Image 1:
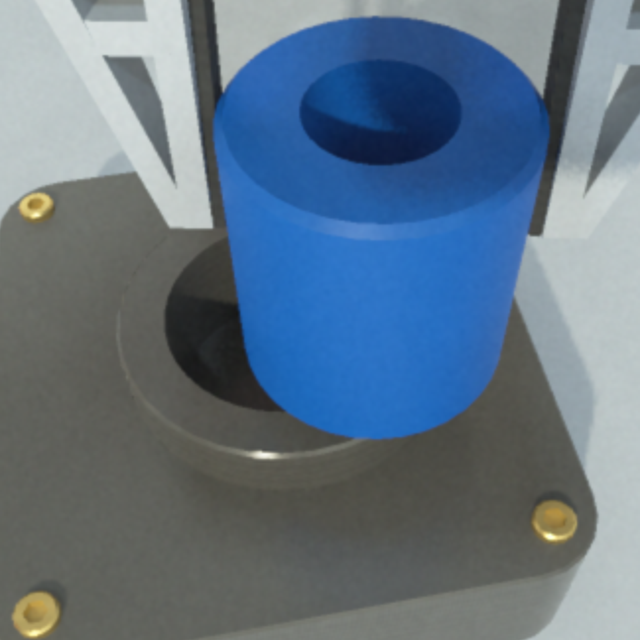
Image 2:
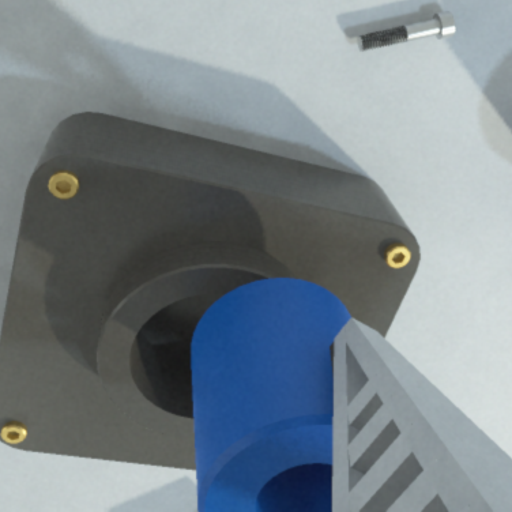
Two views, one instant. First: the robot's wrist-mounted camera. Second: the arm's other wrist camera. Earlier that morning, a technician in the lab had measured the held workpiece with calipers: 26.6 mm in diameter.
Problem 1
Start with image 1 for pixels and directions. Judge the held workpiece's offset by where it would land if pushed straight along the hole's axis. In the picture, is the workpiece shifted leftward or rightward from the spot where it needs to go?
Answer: It's shifted rightward.

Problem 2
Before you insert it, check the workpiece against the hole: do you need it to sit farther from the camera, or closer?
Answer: Farther

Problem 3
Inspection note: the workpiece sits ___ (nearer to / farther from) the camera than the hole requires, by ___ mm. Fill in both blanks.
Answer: Nearer to, 6.6 mm

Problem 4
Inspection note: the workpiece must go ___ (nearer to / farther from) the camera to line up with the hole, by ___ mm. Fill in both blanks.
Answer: Farther from, 6.6 mm
